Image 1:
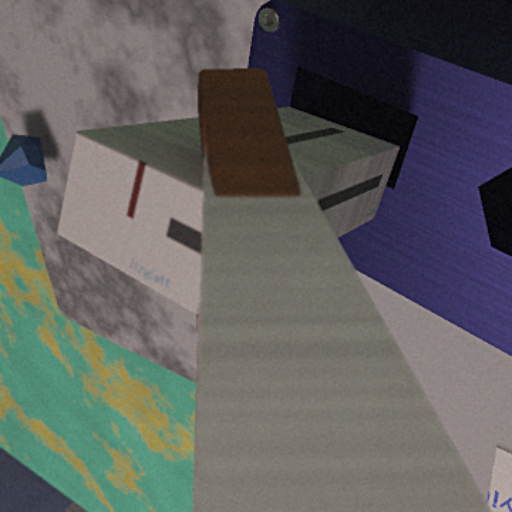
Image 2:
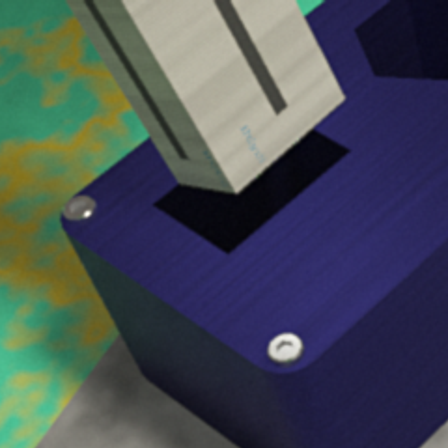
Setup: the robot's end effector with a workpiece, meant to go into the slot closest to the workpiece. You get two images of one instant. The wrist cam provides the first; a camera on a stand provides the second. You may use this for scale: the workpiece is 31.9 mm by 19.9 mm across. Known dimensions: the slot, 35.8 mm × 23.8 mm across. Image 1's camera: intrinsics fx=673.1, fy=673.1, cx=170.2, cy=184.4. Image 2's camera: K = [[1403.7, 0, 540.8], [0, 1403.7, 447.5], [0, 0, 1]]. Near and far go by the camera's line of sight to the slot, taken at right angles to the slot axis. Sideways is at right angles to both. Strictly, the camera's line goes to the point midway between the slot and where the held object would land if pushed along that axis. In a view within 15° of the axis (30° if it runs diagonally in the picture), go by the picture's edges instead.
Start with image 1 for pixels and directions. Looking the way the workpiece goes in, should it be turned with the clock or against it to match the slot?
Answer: With it

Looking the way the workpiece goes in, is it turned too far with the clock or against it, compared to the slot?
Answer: Against it

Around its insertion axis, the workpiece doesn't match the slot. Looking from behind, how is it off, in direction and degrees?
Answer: Counter-clockwise by 4°

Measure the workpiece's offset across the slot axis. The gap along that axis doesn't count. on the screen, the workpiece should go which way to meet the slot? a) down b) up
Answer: b

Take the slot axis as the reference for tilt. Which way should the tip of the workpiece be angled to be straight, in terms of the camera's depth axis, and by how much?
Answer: Toward the camera, 19°

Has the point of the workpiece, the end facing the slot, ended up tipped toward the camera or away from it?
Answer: Away from it

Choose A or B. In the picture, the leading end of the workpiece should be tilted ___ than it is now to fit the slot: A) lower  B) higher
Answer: B
